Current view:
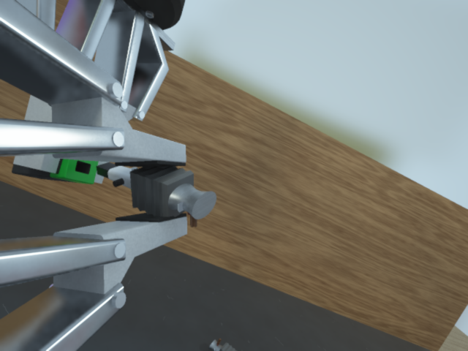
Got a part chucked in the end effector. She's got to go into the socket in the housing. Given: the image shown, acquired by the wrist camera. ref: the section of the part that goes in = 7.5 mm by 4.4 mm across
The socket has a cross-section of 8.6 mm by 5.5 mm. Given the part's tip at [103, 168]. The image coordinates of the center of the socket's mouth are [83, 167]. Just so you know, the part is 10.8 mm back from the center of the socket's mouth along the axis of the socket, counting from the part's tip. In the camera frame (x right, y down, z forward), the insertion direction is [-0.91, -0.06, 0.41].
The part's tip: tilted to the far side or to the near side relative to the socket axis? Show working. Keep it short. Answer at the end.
If it were straight, the part would be seen about 43° from end-on
It's seen about 39° from end-on
Its rear end leans 43 - 39 = 4° to the near side, so its tip points to the far side
Final answer: far side
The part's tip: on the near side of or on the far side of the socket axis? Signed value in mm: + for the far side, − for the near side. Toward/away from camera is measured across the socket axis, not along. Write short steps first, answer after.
Tip at [103, 168], socket at [83, 167]
Gap along the axis ≈ 10.8 mm
Pushed straight in, it lands at [87, 166]
Its miss has a component of 4.1 px to the far side
Scale that way ≈ 1.67 px/mm
Offset = 4.1 / 1.67 = 2.5 mm
Final answer: 2.5
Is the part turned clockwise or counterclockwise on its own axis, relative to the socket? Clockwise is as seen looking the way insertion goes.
counterclockwise
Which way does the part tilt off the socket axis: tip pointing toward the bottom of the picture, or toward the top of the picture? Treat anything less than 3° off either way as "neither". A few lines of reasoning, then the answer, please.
Tip at [103, 168]
50 mm back along its center line: [179, 195]
If it were straight, that would be at [188, 174]
The difference has a component of 21.8 px toward the bottom of the picture
At about 2.36 px/mm, that's 21.8 / 2.36 = 9.2 mm
Its rear end leans asin(9.2 / 50) = 11° that way, so its tip points toward the top of the picture
Final answer: up
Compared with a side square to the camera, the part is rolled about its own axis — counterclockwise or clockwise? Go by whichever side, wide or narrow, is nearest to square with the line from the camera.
counterclockwise
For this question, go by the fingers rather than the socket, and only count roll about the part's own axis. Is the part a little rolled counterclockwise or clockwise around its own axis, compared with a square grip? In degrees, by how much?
18° counterclockwise
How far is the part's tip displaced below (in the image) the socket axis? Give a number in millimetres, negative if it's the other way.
-0.5
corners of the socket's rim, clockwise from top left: [77, 160], [91, 164], [88, 174], [74, 171]
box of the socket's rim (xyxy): [74, 160, 91, 174]
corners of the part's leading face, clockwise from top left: [95, 165], [109, 161], [109, 170], [96, 174]
